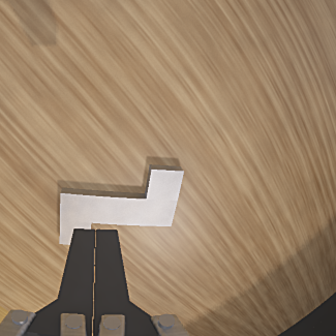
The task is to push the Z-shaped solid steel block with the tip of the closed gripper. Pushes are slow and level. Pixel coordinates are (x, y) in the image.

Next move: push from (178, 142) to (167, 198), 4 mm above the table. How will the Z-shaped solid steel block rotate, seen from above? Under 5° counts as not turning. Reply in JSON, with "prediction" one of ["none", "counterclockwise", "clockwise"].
{"prediction": "clockwise"}
